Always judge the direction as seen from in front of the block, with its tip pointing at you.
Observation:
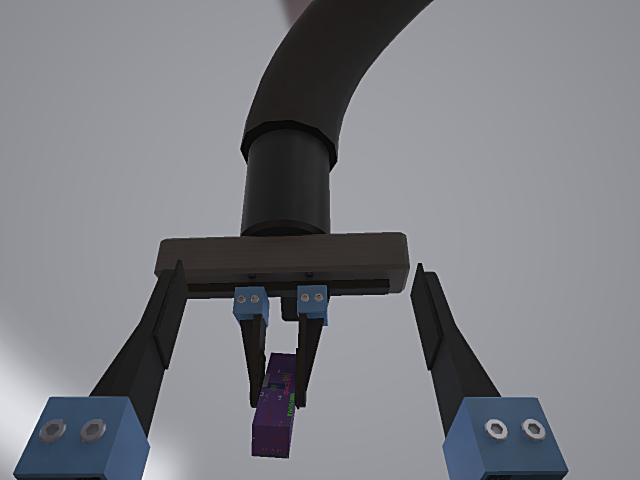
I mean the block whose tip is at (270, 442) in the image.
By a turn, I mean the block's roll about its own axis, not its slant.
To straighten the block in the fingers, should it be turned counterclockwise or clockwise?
counterclockwise
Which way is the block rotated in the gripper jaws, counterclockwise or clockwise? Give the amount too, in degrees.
clockwise, 5.3 degrees
